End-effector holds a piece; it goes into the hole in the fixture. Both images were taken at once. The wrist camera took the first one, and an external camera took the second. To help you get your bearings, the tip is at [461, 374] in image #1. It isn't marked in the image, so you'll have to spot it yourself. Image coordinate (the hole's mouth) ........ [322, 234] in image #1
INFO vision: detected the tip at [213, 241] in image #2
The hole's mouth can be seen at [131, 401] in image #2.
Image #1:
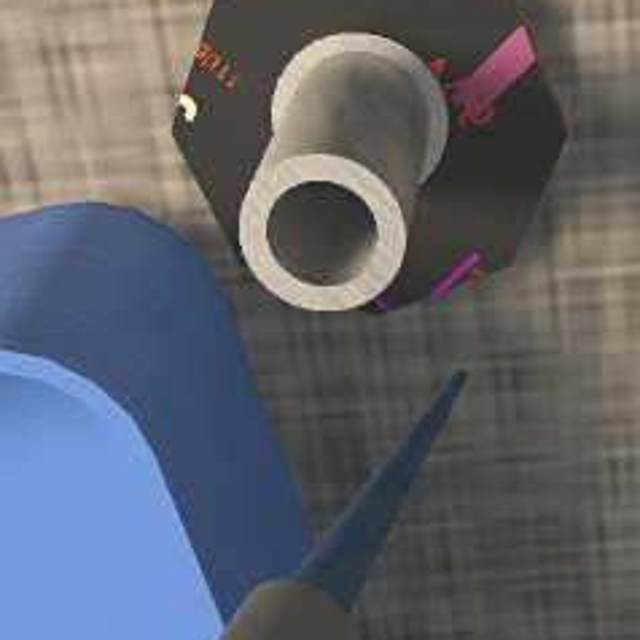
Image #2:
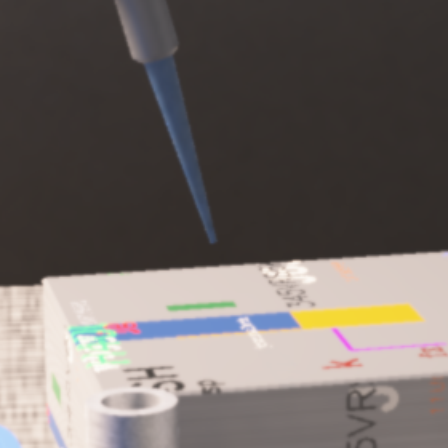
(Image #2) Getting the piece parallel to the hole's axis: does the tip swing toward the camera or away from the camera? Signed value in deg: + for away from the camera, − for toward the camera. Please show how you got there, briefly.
If it were straight, the piece would be seen about 76° from end-on
It's seen about 72° from end-on
Its rear end leans 76 - 72 = 4° toward the camera, so its tip points away from the camera
Answer: -4
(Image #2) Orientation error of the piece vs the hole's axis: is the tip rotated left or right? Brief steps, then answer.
Tip at [213, 241]
30 mm back along its center line: [165, 81]
If it were straight, that would be at [210, 72]
The difference has a component of 45.7 px left
At about 5.83 px/mm, that's 45.7 / 5.83 = 7.8 mm
Its rear end leans asin(7.8 / 30) = 15° that way, so its tip points right
Answer: right
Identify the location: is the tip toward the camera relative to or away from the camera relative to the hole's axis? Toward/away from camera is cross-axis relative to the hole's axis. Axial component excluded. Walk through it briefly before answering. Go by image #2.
Image #2: tip at [213, 241], hole at [131, 401]
Image #1: tip at [461, 374], hole at [322, 234]
Let g be the gap along the axis, d the offset away from image #2's camera, and s the offset to the right in image #2
s ≈ 15.2 mm
In image #2 it looks 27.4 mm out along the axis: 0.95 g + 0.3 d = 27.4
In image #1 it looks 7.2 mm out along the axis: 0.38 g - 0.85 d - 0.35 s = 7.2
Solving: g = 29.3 mm, d = -1.6 mm
Answer: toward
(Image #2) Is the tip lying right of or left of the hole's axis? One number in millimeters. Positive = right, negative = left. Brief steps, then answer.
Tip at [213, 241], hole at [131, 401]
Gap along the axis ≈ 29.3 mm
Pushed straight in, it lands at [216, 401]
Its miss has a component of 85.2 px right
Scale that way ≈ 5.62 px/mm
Offset = 85.2 / 5.62 = 15.2 mm
Answer: 15.2
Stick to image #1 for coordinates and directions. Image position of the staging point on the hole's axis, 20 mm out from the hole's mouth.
[294, 317]
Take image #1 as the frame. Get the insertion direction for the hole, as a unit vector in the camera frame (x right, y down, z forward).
[0.01, -0.48, 0.88]
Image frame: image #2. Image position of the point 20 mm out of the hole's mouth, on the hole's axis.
[128, 292]
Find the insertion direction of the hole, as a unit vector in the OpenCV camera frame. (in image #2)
[0.01, 0.96, 0.28]
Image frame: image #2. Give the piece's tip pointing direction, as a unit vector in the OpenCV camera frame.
[0.27, 0.90, 0.34]
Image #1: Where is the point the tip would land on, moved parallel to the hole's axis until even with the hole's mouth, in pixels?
[477, 244]
